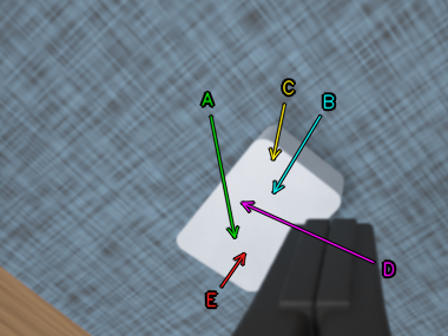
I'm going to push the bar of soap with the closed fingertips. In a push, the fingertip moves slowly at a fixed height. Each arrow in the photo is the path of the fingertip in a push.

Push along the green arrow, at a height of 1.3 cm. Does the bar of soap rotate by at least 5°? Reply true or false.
true
